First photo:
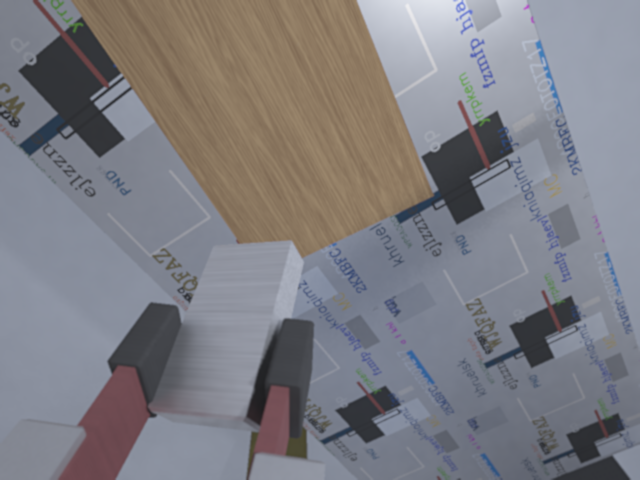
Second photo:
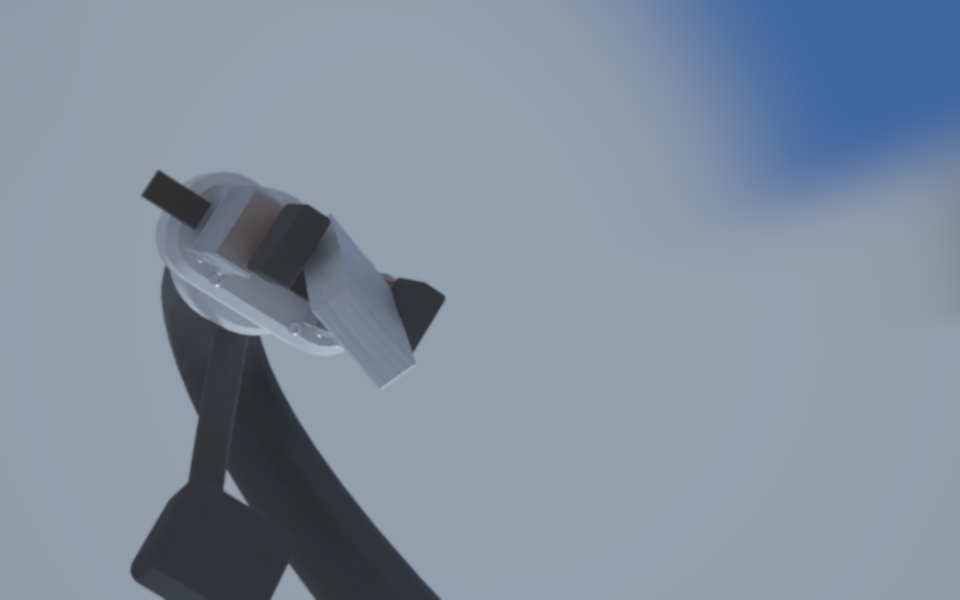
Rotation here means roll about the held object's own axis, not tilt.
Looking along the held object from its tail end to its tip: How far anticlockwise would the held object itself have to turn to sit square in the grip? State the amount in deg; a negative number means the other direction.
-18
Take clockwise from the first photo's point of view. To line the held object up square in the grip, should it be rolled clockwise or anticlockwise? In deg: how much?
18 degrees clockwise
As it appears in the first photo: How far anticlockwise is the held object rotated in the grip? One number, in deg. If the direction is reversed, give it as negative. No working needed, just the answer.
18
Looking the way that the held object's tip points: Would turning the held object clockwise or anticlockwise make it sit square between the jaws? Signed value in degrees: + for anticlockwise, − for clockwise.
-18
